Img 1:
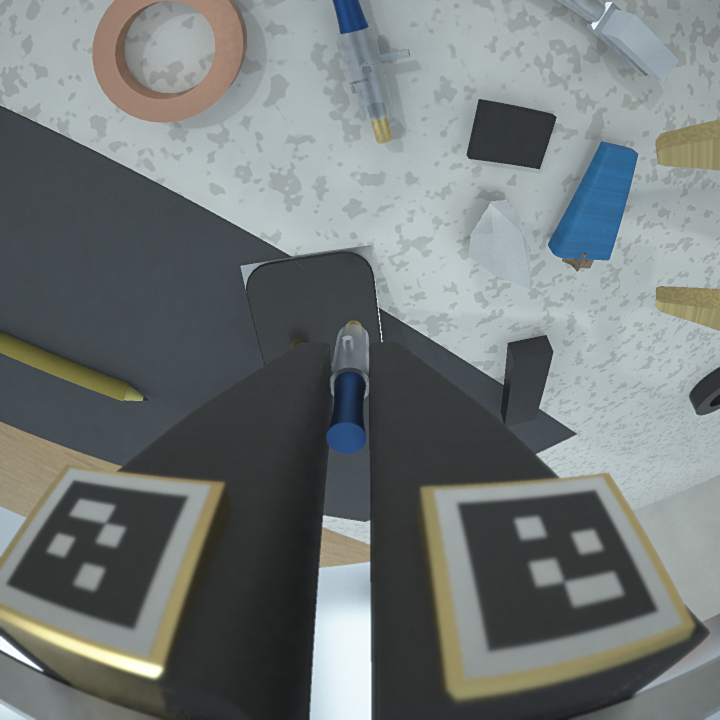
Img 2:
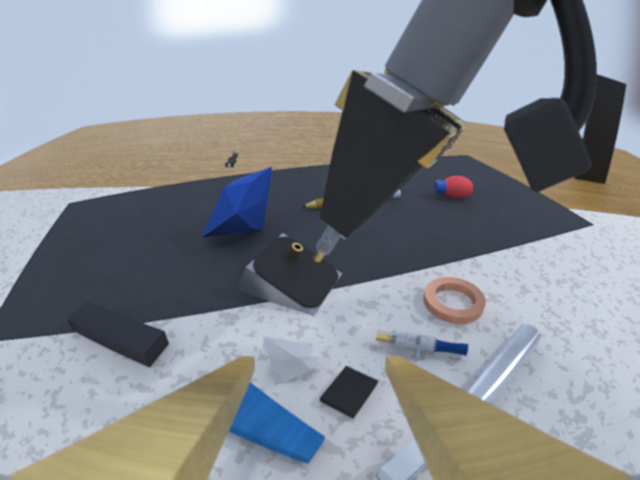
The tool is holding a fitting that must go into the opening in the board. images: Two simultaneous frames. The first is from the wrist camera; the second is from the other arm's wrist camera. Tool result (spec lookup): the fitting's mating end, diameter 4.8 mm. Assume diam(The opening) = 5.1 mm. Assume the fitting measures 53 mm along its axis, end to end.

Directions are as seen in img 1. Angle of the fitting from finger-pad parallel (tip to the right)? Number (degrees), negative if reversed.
0

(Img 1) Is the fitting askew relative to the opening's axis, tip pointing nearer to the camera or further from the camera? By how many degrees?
0°

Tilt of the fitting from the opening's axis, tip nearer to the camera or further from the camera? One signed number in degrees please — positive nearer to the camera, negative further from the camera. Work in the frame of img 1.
0

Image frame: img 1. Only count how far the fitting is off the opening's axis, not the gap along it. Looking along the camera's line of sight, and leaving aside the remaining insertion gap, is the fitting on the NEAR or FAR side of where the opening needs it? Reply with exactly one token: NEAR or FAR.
NEAR
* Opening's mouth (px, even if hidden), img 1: (297, 358)
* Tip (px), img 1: (353, 327)
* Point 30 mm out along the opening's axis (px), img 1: (285, 403)
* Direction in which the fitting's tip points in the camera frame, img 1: [0.00, -0.46, 0.89]
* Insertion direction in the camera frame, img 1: [-0.03, -0.47, 0.88]
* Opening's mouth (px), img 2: (297, 246)
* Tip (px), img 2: (317, 259)
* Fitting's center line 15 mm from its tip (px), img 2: (328, 241)
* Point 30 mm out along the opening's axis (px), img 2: (314, 213)
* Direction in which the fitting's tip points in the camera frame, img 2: [-0.41, 0.70, 0.59]
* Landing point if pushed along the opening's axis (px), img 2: (304, 281)
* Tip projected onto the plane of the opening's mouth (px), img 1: (353, 304)

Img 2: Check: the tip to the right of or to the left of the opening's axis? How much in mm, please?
14.2 mm right
